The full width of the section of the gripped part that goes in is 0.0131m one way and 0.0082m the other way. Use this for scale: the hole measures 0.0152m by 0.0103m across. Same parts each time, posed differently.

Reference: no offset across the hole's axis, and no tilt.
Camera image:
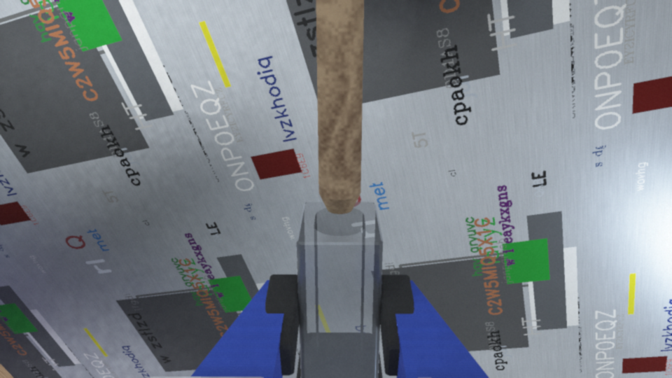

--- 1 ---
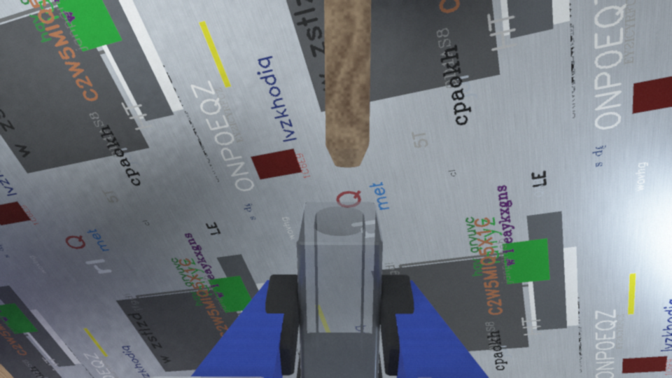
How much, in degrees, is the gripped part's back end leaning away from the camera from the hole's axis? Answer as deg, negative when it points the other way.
5.6
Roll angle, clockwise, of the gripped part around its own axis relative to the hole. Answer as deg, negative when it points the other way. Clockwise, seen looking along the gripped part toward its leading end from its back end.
4.7
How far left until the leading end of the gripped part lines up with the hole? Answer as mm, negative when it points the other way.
2
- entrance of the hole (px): (339, 220)

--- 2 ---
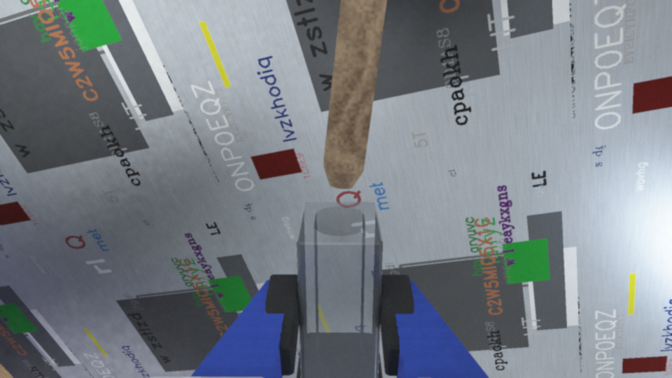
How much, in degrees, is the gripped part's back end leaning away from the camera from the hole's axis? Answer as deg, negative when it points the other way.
2.0
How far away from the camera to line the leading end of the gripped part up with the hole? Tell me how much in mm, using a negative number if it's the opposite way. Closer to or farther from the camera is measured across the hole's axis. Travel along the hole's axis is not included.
-4
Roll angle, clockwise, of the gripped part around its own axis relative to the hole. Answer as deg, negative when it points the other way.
-1.6
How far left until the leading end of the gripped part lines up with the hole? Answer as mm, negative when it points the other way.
0
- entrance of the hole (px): (339, 220)

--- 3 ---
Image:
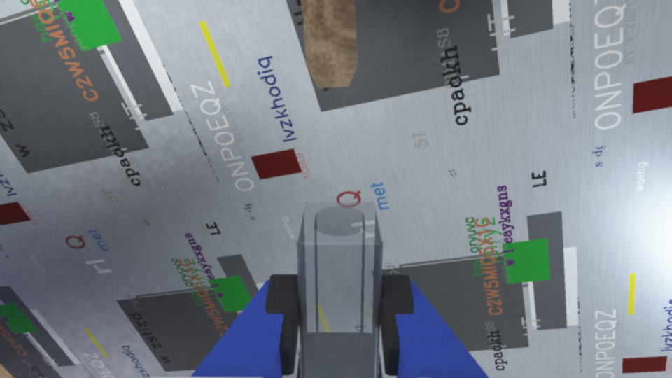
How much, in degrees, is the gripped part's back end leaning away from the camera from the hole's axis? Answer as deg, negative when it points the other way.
7.2
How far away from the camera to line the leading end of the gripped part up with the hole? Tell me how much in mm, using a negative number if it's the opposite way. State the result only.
-2
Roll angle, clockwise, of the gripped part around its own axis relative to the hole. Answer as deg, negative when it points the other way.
15.9
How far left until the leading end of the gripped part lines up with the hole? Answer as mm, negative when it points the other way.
-1
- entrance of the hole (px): (339, 220)

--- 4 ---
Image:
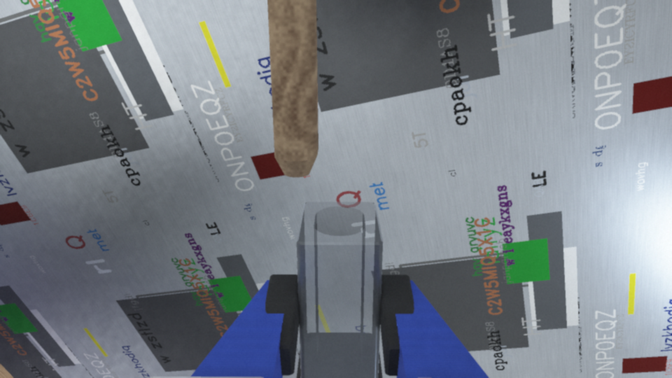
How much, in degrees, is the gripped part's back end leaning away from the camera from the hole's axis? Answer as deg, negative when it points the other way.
0.0
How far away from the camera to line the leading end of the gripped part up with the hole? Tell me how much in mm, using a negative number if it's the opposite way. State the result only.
-1
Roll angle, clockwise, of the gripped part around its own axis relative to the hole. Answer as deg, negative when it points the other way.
0.0
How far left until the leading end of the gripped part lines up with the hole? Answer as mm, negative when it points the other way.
-8
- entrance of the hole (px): (339, 220)

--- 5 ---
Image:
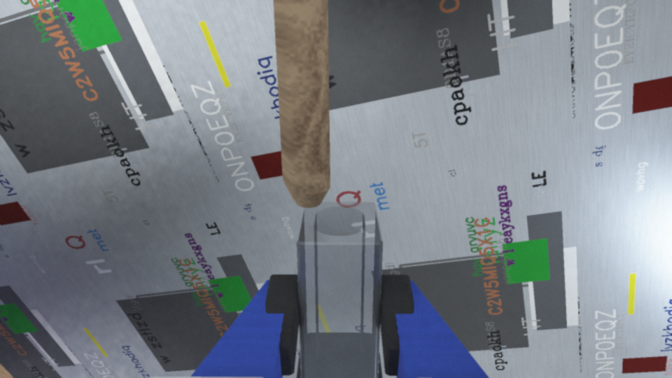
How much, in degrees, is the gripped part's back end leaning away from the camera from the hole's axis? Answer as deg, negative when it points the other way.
-2.0
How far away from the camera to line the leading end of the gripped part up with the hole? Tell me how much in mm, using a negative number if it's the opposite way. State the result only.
-3
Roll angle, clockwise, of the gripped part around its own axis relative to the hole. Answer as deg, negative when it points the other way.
-21.9
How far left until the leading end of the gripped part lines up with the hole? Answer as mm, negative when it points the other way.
-7
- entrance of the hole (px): (339, 220)

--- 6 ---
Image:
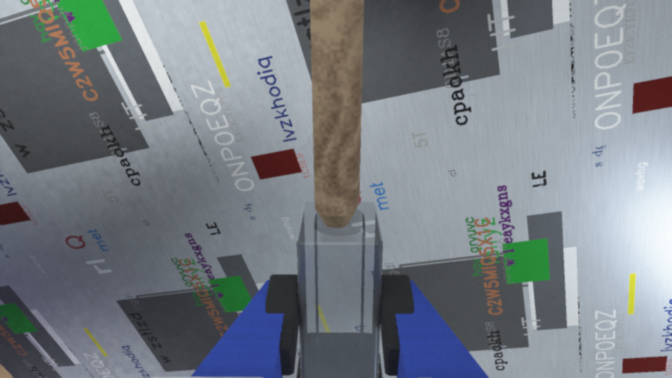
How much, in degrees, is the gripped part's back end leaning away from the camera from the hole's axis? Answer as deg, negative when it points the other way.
-5.6
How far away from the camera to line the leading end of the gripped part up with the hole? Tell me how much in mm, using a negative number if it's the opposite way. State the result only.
2
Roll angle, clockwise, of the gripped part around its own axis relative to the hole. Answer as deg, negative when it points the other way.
7.5
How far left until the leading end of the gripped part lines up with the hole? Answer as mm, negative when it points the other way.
0
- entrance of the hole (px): (339, 220)

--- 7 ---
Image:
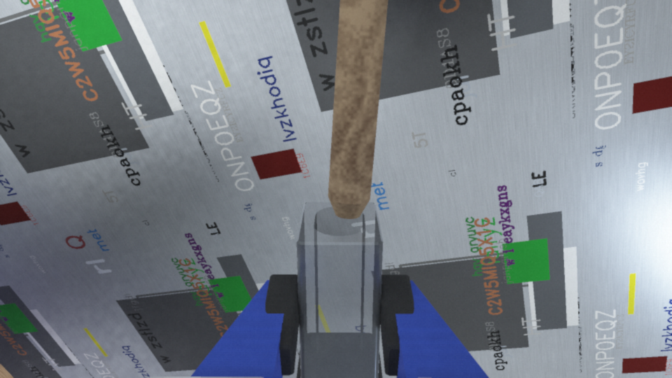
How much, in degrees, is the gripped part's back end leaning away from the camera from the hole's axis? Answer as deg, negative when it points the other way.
2.4
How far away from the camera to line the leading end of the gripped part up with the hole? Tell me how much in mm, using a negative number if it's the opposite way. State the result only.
1
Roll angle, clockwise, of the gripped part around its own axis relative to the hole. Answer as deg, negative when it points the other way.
2.4
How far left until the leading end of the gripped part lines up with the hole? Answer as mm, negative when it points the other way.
2
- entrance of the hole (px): (339, 220)
